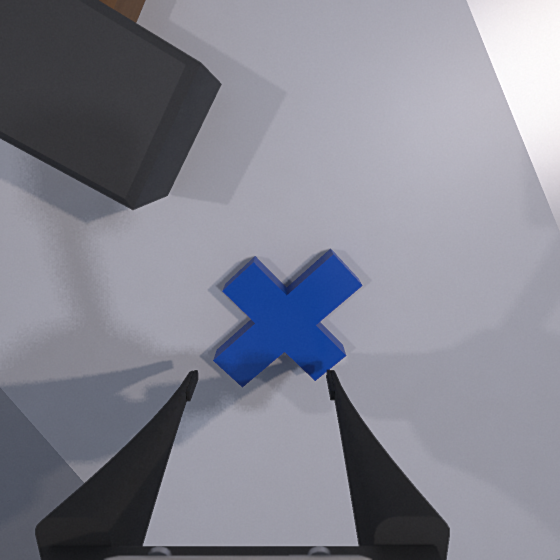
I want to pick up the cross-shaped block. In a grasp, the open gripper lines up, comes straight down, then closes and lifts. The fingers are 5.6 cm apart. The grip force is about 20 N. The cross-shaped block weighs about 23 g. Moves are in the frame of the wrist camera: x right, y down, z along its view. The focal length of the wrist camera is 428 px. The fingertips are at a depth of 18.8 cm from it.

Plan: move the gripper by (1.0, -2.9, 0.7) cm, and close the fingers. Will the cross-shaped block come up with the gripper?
Yes.

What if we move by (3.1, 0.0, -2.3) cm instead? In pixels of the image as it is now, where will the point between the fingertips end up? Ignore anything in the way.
(340, 387)

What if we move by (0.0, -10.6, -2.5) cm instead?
(259, 109)

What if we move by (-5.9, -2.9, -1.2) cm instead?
(116, 310)
